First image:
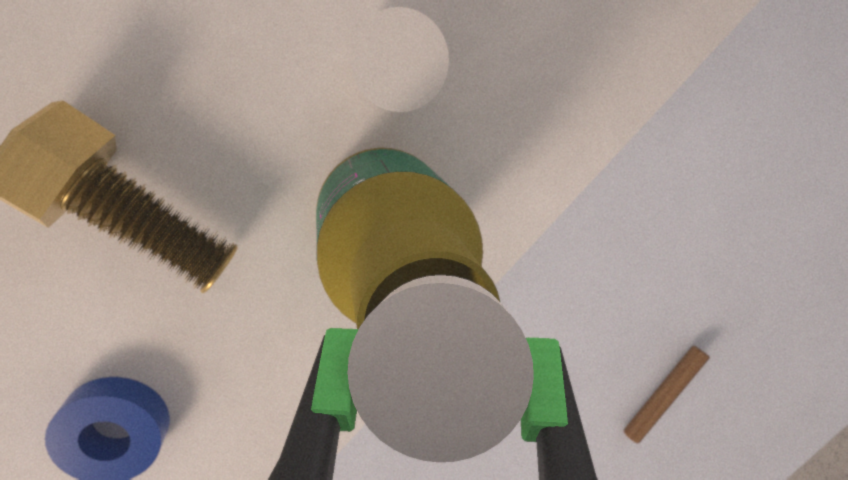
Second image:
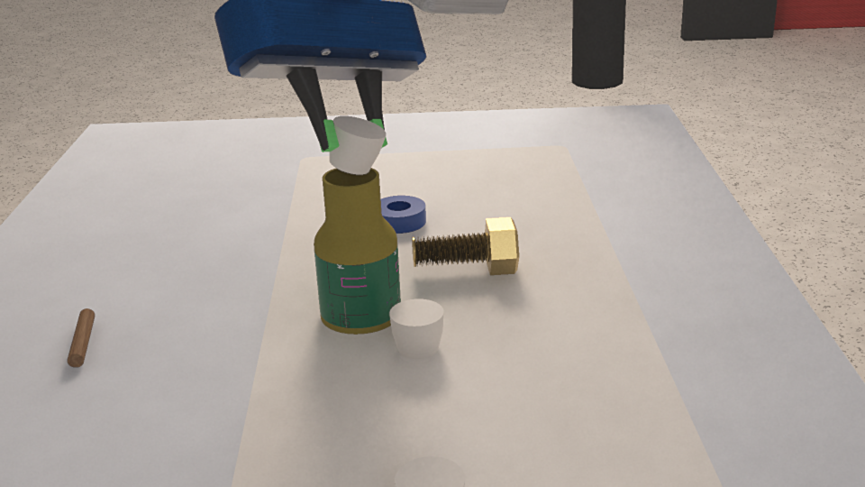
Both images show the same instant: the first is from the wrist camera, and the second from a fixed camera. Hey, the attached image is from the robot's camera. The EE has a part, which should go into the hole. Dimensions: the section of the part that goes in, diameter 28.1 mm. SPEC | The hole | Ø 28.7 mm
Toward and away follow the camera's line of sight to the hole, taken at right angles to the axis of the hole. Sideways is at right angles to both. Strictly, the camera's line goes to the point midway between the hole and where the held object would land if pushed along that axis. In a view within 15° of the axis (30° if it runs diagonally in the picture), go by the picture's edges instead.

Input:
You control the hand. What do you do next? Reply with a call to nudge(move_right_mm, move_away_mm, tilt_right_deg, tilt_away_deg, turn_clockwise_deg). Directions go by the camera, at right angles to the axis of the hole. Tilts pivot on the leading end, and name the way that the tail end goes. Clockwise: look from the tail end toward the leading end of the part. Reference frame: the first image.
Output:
nudge(-0.9, 0.1, 8, 17, 0)
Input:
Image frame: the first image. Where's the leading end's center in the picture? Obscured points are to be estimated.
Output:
(441, 333)
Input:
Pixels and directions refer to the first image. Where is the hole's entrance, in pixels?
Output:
(430, 320)
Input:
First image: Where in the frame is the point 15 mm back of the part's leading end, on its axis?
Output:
(440, 358)
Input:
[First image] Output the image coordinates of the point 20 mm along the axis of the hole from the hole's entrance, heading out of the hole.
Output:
(453, 371)
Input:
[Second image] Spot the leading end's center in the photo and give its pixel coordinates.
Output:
(349, 165)
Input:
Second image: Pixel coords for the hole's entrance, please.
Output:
(350, 176)
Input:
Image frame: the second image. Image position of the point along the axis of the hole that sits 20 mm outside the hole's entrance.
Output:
(348, 142)
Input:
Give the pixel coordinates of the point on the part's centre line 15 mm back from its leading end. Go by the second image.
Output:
(356, 140)
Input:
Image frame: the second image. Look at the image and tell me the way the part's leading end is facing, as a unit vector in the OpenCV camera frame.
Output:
[-0.28, 0.87, 0.41]
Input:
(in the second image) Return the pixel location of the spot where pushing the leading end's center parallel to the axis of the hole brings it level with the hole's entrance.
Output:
(350, 176)
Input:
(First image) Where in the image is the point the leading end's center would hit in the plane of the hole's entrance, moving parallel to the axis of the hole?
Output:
(434, 318)
